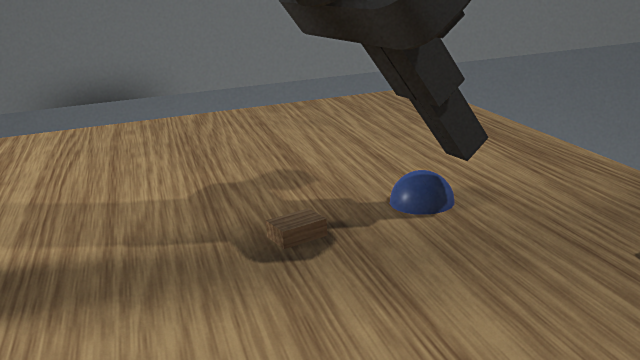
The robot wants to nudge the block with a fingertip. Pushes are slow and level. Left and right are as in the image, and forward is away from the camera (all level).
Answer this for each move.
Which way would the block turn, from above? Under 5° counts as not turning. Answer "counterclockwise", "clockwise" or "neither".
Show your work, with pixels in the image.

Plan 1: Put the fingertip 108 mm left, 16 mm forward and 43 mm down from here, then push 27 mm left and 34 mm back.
Center of mass: [296, 227]
Path: [312, 206] to [273, 227]
Looking along the push, its line passes 13 mm right of the center of mass.
Pushing on the right turns it counterclockwise.
Answer: counterclockwise
